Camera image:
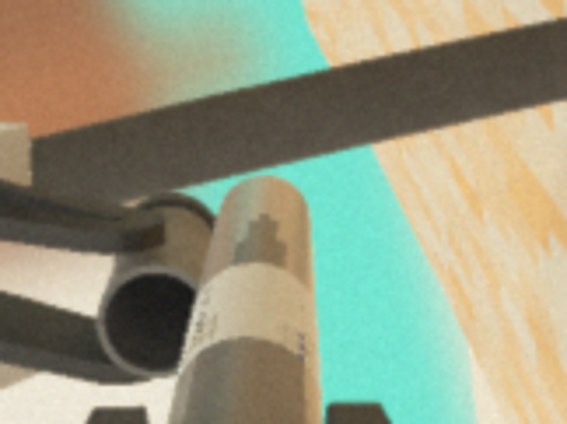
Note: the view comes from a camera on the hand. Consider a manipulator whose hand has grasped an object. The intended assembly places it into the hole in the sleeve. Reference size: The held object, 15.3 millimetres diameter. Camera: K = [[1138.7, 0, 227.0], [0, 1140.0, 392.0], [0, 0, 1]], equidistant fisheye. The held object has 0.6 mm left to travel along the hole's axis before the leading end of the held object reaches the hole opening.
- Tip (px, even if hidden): (264, 218)
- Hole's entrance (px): (155, 323)
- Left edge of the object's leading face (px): (222, 215)
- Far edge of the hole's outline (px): (153, 371)
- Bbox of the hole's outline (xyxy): [104, 272, 207, 371]
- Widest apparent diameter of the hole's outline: 104 px
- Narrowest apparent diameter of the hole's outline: 98 px
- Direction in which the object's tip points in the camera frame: [0.05, -0.40, 0.92]
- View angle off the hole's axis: 18°
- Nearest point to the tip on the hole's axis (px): (155, 324)
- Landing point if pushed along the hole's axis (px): (264, 217)
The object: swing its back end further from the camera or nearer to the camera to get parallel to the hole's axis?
Nearer
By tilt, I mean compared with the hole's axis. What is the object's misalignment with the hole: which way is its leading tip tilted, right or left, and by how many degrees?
Right, 3 degrees
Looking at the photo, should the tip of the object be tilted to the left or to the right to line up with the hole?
To the left.
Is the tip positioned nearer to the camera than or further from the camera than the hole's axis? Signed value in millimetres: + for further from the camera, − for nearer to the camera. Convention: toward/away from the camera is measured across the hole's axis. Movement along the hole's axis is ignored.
-19.4
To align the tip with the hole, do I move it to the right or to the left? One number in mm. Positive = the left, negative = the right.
17.1
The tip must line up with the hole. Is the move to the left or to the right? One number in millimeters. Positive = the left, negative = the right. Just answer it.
17.1
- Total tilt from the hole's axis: 4°
